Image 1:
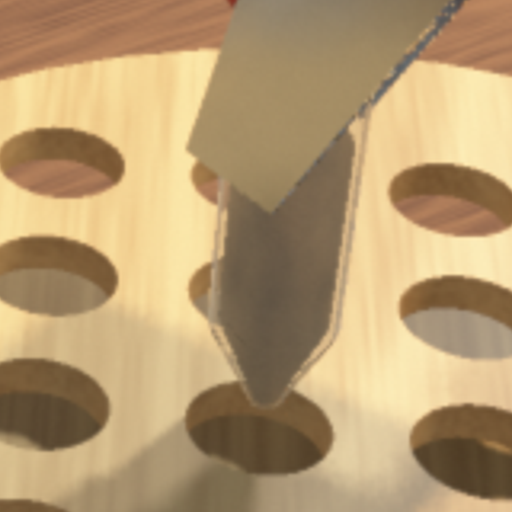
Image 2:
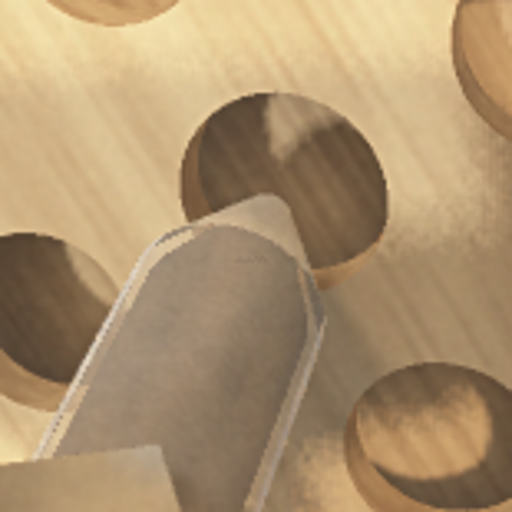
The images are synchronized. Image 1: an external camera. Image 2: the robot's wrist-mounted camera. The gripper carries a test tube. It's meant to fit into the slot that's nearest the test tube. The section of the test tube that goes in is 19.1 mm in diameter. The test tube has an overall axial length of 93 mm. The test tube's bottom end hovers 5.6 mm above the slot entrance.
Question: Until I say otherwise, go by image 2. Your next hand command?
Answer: Swing the test tube's rear end 10° toward the top of the picture, pivoting on its tip. Then push it straight in.

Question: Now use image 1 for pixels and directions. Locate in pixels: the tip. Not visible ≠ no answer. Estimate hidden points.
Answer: (265, 398)

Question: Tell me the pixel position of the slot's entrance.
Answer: (258, 426)

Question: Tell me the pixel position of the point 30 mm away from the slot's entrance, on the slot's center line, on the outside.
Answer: (291, 269)

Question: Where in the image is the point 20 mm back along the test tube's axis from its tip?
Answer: (275, 306)

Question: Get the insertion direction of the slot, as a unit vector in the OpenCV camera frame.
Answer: [-0.01, 0.75, 0.67]

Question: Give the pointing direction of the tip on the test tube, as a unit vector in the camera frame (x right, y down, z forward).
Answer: [0.10, 0.64, 0.76]

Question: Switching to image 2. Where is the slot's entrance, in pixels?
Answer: (282, 195)

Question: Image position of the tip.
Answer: (268, 214)

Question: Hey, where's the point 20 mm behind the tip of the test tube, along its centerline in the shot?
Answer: (218, 326)

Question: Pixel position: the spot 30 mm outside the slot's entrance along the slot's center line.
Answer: (200, 315)

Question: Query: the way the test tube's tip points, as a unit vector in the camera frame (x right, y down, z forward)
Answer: [0.30, -0.60, 0.74]

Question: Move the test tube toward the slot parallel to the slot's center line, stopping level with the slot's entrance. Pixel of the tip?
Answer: (281, 194)

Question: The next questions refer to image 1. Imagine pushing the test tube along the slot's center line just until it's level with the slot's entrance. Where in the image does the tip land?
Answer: (259, 426)
